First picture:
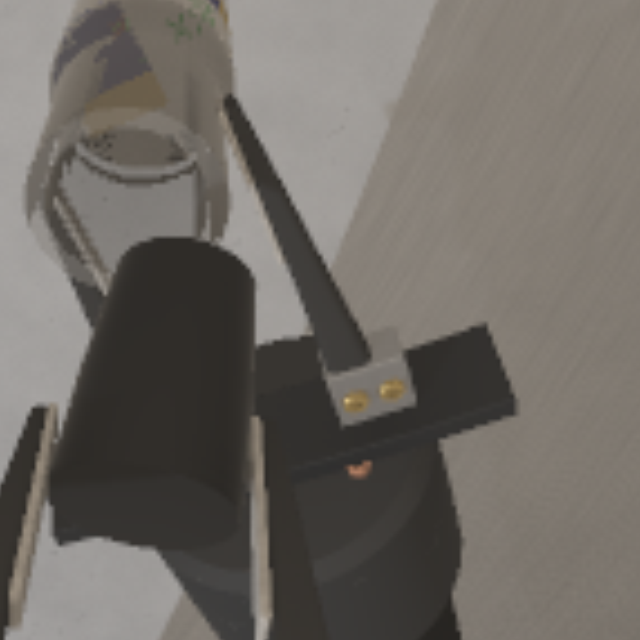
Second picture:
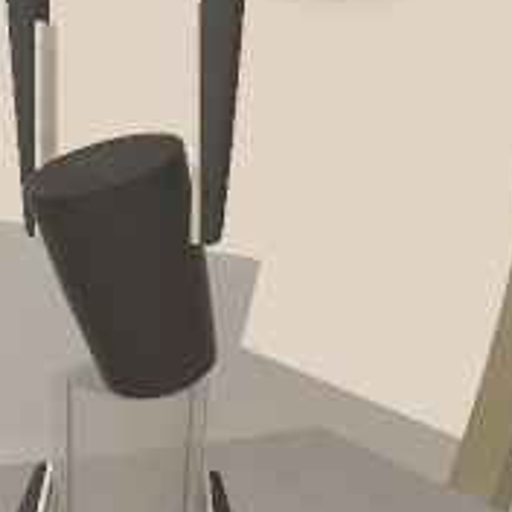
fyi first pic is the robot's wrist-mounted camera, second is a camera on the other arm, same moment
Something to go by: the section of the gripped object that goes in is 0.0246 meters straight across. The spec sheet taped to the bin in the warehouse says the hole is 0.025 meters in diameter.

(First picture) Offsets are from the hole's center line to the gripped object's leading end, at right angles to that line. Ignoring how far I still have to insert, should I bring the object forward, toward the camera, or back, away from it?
I should bring it forward.

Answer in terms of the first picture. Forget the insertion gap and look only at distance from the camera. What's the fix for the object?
Move it toward the camera.

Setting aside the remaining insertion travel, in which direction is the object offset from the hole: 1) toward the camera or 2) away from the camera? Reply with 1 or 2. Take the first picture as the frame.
2

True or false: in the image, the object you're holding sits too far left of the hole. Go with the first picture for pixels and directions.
False

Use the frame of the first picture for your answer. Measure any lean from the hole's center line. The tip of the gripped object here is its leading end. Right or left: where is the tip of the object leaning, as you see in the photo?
right

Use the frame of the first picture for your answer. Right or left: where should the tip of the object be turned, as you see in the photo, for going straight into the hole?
left

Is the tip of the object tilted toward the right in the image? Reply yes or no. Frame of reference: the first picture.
yes

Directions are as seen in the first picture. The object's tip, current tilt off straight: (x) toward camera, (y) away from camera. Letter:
x
